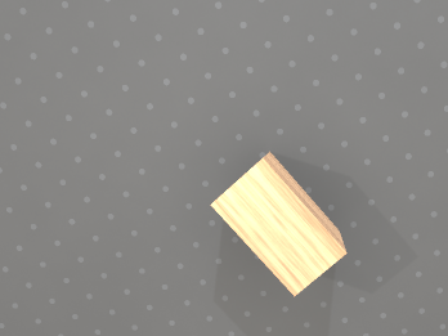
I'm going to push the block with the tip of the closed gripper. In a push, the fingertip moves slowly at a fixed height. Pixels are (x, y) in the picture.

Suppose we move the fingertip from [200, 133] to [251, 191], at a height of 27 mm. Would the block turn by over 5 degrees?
No
